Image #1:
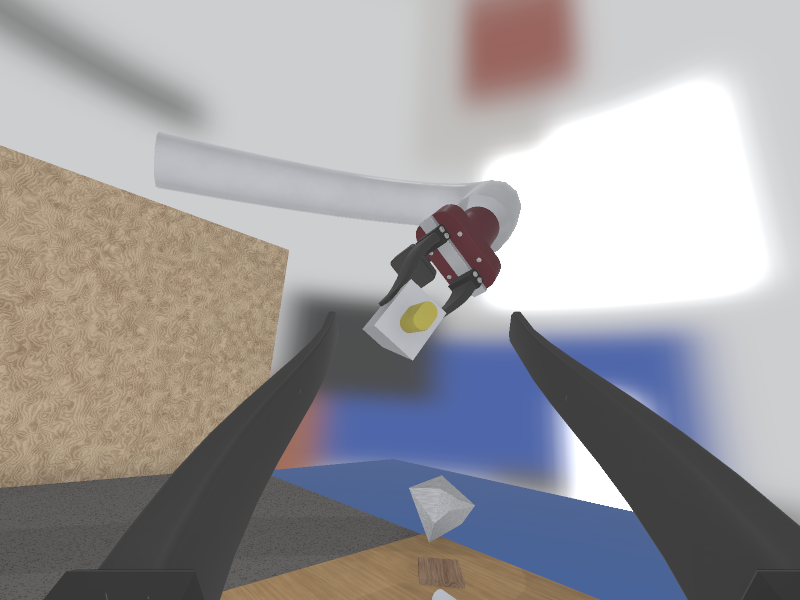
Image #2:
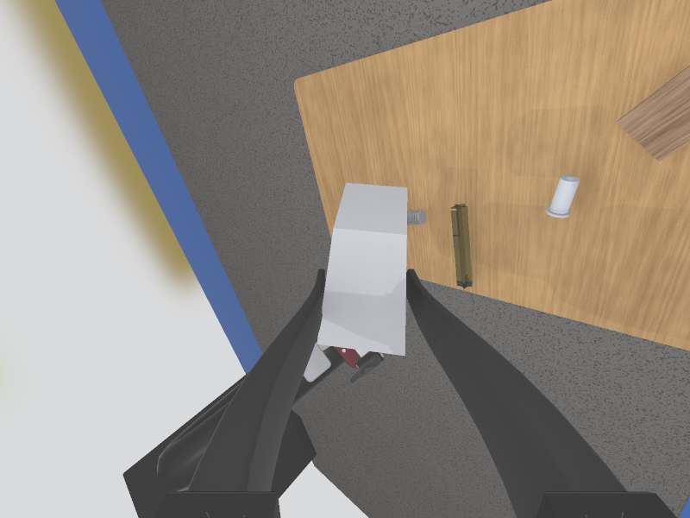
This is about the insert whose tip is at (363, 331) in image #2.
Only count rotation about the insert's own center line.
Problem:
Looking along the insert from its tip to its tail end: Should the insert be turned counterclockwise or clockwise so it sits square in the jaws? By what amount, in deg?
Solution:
8° clockwise

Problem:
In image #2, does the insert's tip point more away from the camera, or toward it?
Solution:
away

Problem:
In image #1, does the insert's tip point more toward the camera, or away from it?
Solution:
toward

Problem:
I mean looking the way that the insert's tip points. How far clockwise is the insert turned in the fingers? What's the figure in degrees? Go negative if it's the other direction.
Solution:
8

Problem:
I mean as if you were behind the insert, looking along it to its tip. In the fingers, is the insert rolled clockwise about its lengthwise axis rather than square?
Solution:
yes
